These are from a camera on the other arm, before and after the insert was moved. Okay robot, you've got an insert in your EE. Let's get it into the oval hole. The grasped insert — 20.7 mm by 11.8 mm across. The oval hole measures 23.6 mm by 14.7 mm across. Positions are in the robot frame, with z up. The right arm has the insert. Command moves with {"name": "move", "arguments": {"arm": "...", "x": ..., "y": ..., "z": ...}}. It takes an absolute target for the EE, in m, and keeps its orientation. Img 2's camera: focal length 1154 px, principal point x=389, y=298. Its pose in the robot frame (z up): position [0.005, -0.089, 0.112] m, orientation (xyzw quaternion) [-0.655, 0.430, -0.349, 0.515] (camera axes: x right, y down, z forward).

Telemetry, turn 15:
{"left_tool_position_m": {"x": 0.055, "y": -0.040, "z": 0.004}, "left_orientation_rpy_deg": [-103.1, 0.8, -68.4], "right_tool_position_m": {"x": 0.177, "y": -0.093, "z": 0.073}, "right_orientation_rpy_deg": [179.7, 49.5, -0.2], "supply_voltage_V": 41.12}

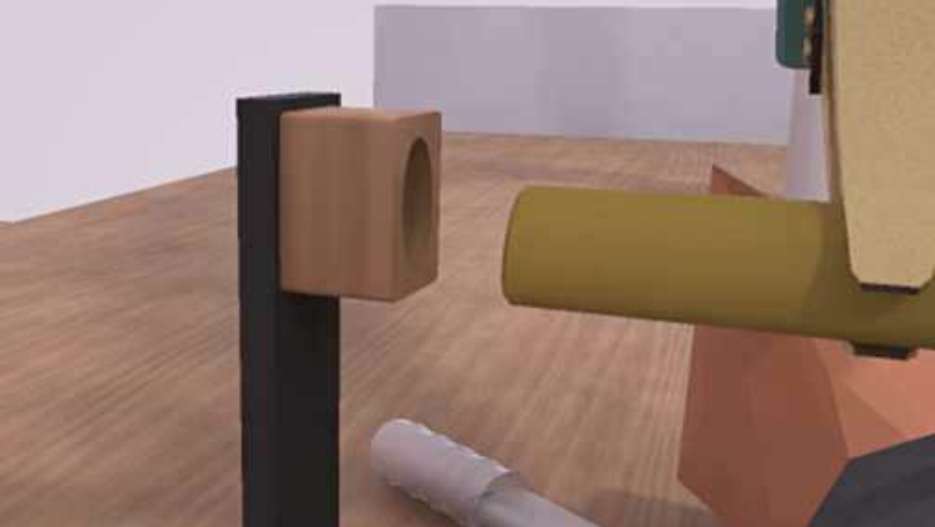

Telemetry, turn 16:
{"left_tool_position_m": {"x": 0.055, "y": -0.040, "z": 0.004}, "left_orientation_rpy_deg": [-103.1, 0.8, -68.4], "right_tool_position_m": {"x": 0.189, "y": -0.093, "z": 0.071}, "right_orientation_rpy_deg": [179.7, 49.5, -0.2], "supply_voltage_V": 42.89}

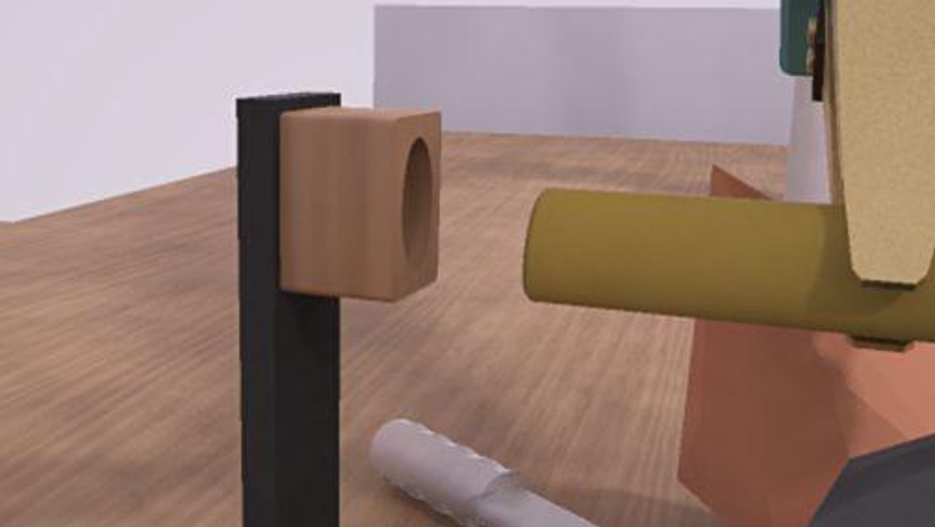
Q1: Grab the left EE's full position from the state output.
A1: {"x": 0.055, "y": -0.040, "z": 0.004}
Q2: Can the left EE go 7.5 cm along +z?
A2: {"name": "move", "arguments": {"arm": "left", "x": 0.055, "y": -0.040, "z": 0.079}}
